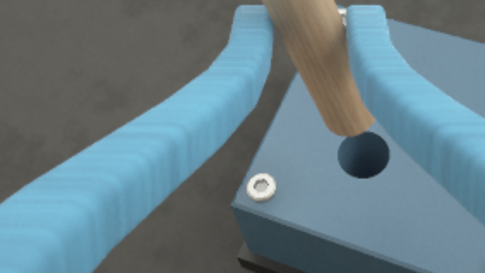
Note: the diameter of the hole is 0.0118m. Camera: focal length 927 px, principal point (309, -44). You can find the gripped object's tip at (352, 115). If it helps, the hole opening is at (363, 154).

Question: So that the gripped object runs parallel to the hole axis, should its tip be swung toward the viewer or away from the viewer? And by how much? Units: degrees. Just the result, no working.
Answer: 1.4° away
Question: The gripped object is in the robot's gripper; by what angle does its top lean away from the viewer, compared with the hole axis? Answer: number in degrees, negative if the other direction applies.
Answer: +1.4
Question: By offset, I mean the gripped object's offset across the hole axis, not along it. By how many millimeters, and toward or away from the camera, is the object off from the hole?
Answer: 7.7 mm toward the camera.
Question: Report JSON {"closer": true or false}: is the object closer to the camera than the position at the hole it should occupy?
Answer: {"closer": true}
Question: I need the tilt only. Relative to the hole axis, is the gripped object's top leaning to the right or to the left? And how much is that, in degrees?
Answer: 8.7° left
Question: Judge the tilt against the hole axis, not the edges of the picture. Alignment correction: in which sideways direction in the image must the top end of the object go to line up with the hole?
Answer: Right
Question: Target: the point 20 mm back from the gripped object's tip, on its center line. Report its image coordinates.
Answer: (325, 58)
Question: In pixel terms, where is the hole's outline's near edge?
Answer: (367, 178)
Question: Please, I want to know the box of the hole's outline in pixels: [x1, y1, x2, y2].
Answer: [337, 131, 390, 178]
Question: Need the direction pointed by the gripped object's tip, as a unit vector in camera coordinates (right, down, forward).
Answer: [0.27, 0.63, 0.73]
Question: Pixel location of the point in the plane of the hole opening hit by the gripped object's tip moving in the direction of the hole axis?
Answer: (363, 186)
